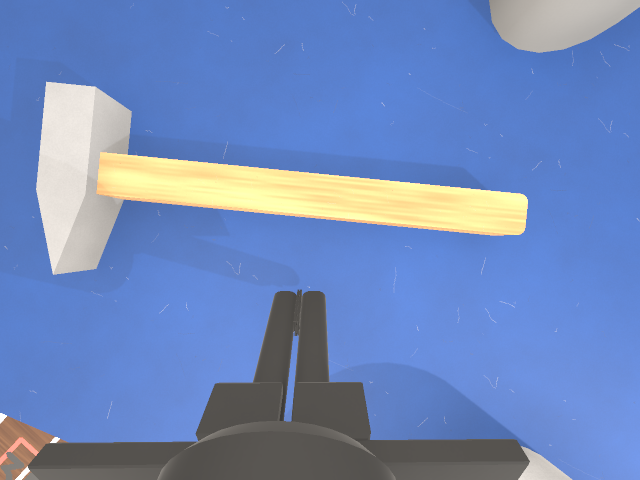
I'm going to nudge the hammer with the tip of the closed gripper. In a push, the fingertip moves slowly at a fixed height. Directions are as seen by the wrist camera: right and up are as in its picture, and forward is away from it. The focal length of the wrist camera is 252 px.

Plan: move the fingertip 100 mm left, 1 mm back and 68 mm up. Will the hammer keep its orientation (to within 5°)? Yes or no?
No
